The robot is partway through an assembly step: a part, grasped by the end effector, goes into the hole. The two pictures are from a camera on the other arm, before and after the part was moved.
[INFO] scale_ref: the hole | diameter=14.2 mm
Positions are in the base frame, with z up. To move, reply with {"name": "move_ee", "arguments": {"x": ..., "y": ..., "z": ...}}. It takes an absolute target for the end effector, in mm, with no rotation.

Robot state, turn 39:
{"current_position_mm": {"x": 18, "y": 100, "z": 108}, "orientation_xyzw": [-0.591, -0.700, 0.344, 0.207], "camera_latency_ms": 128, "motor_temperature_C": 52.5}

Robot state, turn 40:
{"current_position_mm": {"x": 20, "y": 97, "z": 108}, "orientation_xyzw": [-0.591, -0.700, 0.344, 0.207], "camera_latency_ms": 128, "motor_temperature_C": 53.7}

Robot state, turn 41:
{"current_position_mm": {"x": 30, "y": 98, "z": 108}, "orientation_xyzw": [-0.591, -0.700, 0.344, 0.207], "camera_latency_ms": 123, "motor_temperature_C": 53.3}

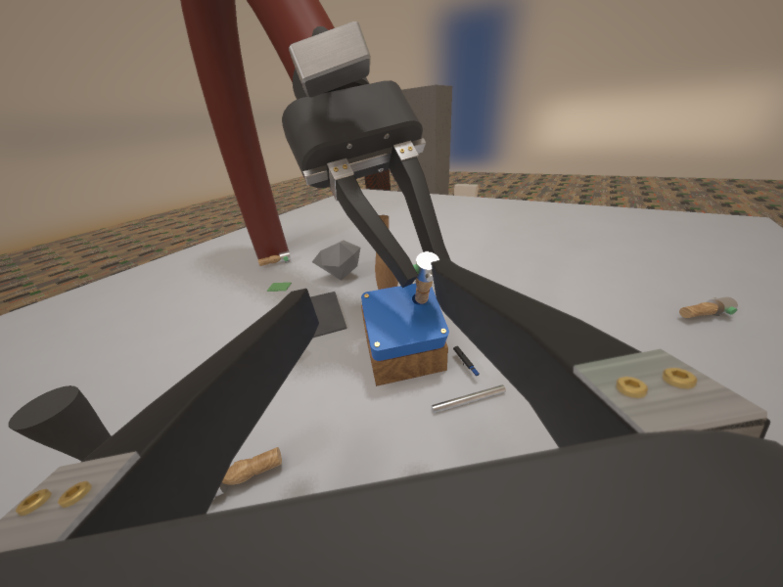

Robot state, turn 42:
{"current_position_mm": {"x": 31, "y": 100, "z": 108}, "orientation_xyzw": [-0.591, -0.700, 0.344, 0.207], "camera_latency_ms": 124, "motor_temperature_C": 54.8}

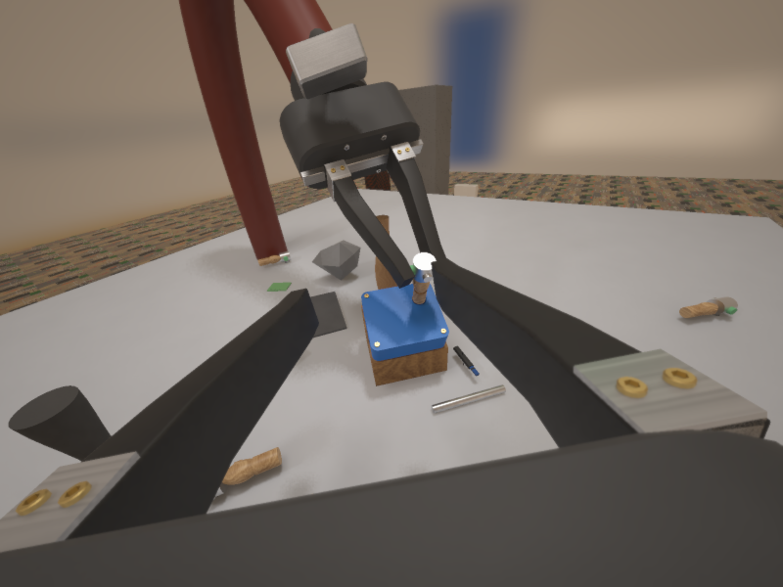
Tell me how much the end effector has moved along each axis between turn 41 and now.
{"x": 1, "y": 2, "z": 0}
